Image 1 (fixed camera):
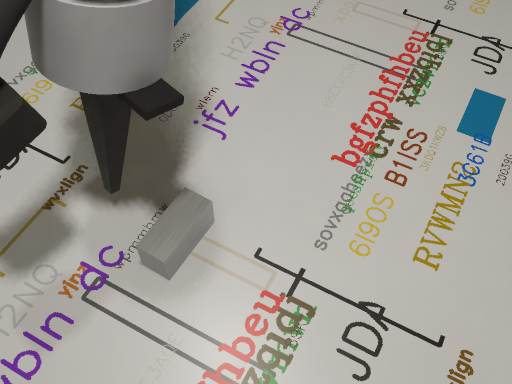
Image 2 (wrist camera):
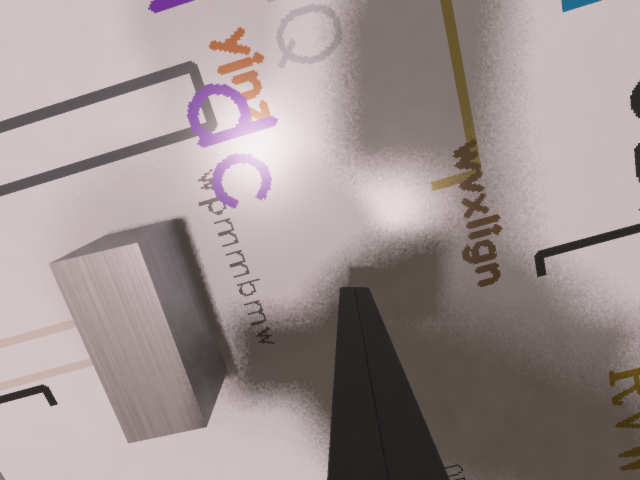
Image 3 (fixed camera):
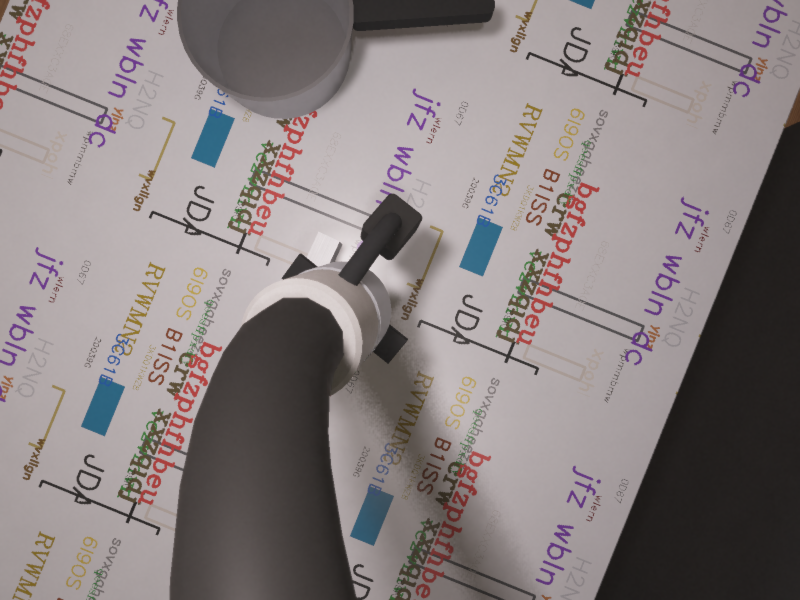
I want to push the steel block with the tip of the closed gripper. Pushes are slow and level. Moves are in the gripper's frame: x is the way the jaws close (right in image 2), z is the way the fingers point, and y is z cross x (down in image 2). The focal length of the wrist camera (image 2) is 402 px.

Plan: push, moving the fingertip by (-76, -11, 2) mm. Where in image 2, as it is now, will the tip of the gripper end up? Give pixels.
(55, 253)

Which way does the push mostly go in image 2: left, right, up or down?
left

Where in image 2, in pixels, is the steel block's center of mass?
(152, 326)

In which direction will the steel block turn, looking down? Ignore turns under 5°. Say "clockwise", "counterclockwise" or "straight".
counterclockwise

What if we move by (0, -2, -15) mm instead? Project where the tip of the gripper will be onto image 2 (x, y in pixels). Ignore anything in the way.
(359, 326)

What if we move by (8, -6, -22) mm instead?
(403, 335)

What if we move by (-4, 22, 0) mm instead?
(337, 357)

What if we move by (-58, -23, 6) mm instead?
(123, 204)
